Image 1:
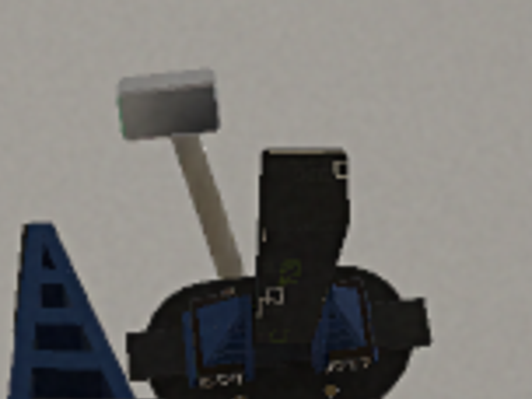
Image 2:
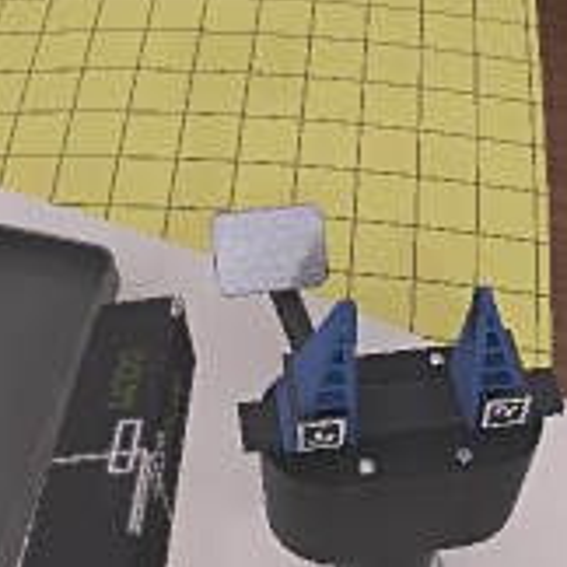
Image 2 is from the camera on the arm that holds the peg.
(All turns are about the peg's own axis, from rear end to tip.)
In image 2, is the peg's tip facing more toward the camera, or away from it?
Away
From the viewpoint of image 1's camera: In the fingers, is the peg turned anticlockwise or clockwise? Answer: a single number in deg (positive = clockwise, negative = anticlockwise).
8
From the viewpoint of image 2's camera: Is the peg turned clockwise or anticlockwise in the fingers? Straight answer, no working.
Anticlockwise
